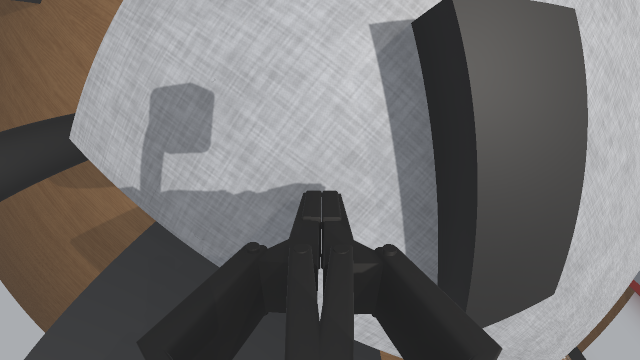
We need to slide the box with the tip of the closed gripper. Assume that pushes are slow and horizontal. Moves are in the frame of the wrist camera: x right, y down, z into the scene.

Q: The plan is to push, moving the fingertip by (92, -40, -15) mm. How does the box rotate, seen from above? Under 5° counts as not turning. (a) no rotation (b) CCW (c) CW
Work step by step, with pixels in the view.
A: The push goes from (321, 213) to (493, 136).
In the view, it goes mostly right.
The center of mass is at (512, 177). Projected to the push's height, it's at (504, 172).
The push's line passes above the center of mass.
Pushing right, above the center of mass, turns it clockwise.
Answer: c
